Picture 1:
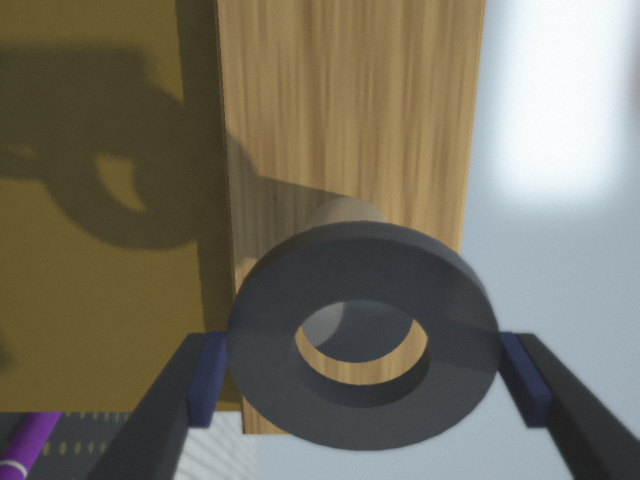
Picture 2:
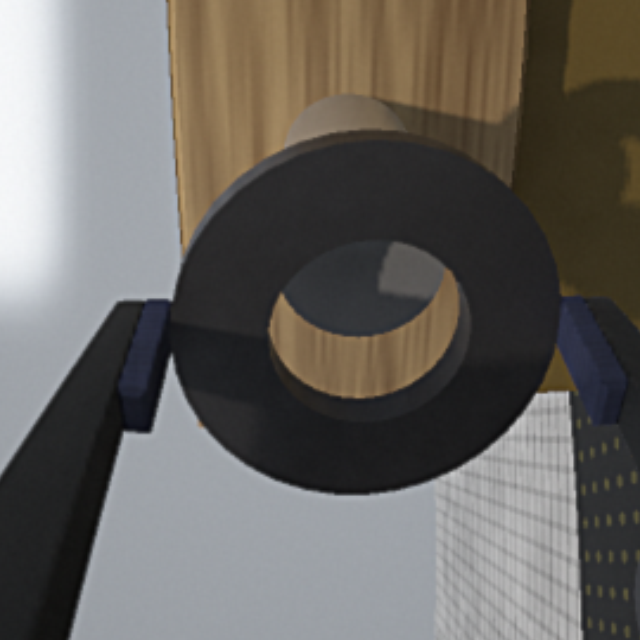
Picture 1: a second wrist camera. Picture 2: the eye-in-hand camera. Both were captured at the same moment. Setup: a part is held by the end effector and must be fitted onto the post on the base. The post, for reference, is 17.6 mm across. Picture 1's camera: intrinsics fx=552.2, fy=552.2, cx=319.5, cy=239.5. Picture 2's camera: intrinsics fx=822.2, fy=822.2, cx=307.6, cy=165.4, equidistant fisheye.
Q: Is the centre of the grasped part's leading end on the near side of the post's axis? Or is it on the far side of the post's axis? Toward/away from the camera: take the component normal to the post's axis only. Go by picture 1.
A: near side

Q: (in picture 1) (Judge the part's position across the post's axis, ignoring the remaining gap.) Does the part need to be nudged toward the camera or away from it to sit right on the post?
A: Away from it
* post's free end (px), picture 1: (356, 314)
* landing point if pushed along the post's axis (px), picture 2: (360, 275)
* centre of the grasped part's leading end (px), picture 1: (360, 335)
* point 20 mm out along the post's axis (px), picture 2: (374, 383)

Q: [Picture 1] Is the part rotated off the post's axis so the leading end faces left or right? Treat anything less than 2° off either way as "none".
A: right

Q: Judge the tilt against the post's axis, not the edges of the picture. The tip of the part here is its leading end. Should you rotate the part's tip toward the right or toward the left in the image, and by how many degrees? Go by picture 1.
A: Toward the left, 5°

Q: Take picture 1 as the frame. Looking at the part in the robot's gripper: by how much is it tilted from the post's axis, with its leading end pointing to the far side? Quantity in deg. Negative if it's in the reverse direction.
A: -7

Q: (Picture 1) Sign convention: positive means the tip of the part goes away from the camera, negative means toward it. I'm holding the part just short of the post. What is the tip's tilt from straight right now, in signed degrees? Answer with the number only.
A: -7
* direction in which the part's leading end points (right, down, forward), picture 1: [0.07, -0.49, 0.87]
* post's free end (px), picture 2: (361, 266)
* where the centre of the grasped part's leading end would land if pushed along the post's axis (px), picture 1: (357, 308)
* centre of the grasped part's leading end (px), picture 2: (364, 314)

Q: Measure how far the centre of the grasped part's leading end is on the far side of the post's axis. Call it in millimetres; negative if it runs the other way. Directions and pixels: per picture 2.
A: 1

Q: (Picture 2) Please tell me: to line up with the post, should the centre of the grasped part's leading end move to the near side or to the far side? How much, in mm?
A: 1 mm to the near side
